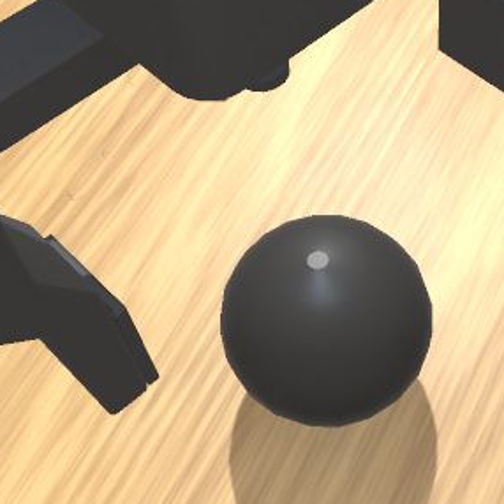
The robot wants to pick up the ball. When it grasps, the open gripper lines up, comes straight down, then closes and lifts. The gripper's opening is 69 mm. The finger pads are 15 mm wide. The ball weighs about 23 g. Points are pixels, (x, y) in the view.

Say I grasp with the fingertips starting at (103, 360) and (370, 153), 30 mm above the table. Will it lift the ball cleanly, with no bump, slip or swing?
No.
